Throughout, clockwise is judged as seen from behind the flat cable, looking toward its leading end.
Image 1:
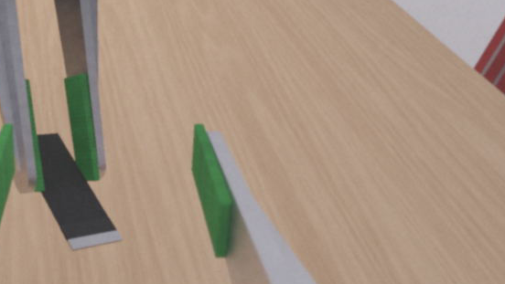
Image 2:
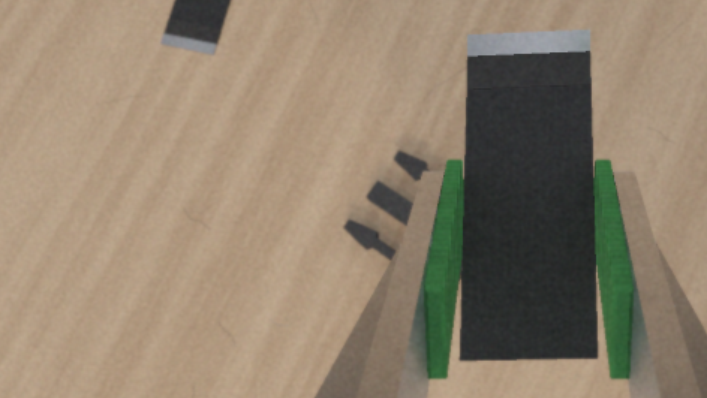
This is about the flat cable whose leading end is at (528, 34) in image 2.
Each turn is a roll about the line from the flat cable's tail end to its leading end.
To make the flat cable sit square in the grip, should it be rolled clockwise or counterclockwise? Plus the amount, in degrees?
clockwise, 4.9°
